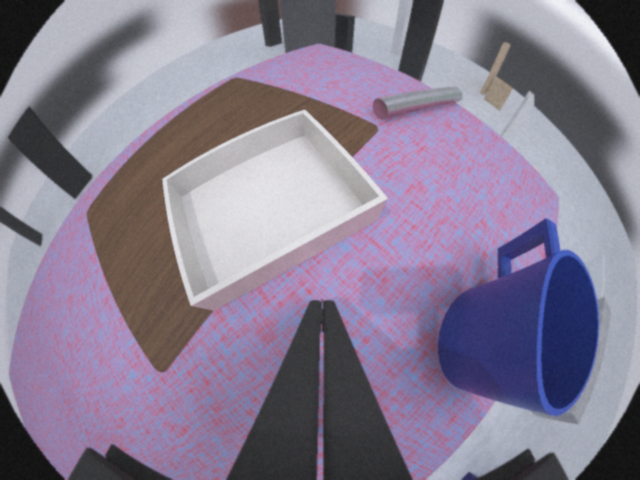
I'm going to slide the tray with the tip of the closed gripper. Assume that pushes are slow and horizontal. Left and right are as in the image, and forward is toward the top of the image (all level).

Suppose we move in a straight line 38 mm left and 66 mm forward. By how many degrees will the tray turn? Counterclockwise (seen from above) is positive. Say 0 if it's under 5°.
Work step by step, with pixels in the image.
The push goes from (322, 304) to (266, 205).
In the image, it goes mostly up.
The center of mass is at (261, 198). Projected to the push's height, it's at (256, 188).
The push's line passes through the center of mass.
Pushing up, through the center of mass, slides it with almost no turn.
Answer: 0
